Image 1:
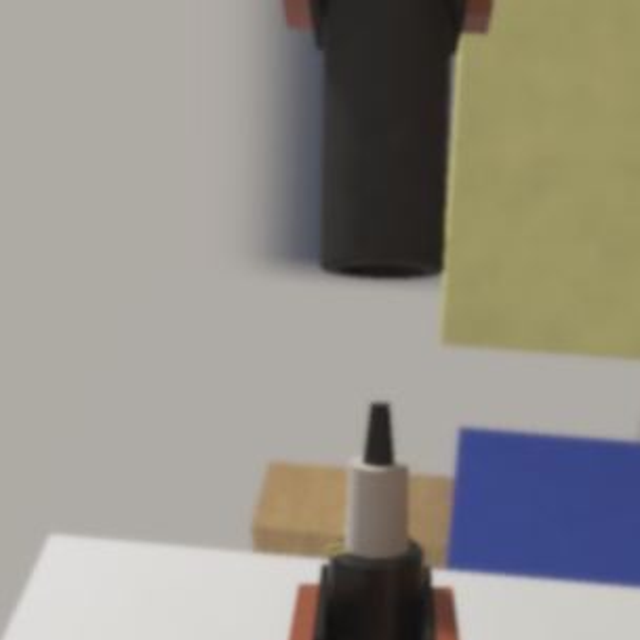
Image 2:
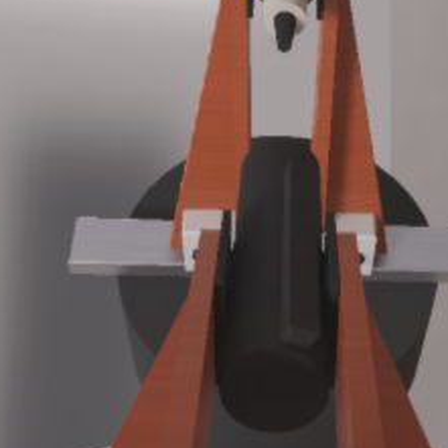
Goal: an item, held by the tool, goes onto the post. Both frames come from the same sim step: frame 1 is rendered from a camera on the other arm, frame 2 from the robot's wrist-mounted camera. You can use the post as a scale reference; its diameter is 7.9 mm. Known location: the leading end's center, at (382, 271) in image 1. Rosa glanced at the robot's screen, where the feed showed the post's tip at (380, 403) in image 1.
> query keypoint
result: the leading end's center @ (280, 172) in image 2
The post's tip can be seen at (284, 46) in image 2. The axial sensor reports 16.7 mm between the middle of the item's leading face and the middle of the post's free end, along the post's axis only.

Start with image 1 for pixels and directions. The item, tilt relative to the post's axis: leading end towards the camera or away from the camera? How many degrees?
towards, 14.6°

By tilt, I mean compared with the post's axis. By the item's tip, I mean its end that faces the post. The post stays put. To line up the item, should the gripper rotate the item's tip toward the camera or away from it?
Rotate the tip 14.6° away from the camera.
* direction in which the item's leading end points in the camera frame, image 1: [-0.02, 1.00, 0.09]
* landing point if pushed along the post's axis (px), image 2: (282, 105)
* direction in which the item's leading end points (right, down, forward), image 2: [0.00, -0.51, 0.86]
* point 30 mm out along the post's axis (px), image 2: (281, 174)
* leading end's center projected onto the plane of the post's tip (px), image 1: (378, 430)

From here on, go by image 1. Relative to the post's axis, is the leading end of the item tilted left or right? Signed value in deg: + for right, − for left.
0.1
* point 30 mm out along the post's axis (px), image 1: (386, 133)
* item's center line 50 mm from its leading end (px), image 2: (274, 381)
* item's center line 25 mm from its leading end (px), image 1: (387, 16)

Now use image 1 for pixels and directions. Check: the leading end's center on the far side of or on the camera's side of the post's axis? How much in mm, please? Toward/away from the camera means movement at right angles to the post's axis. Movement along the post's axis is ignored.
camera's side, 12.4 mm
